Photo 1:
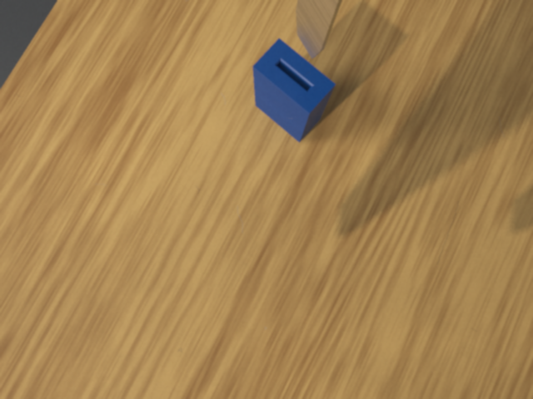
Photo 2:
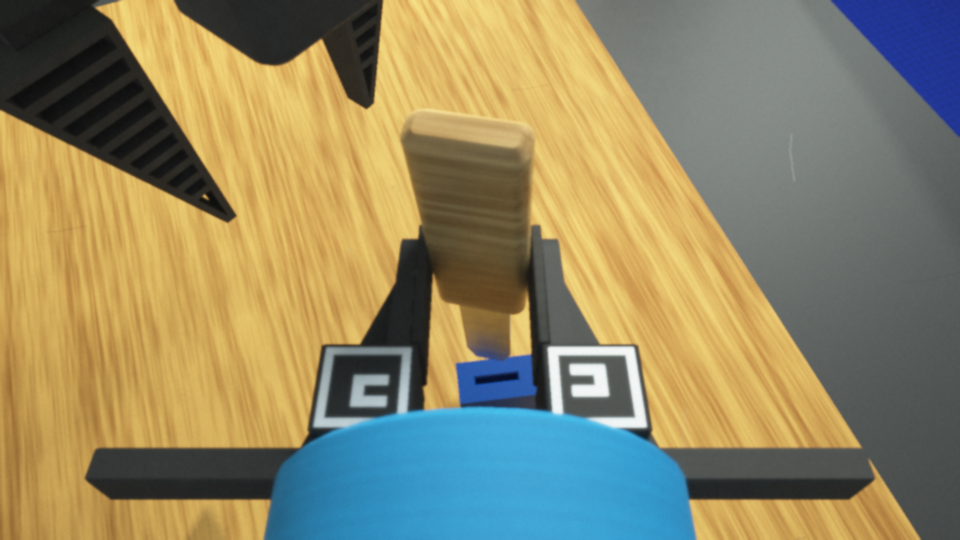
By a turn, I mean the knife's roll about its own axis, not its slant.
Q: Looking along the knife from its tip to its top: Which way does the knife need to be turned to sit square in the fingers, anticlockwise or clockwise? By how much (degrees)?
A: Clockwise, 12 degrees
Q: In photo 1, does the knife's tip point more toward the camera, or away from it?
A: Away
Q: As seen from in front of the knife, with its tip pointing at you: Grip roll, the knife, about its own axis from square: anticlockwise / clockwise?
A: Anticlockwise
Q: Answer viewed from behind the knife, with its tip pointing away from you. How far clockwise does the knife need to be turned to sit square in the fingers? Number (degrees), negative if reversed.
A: -12
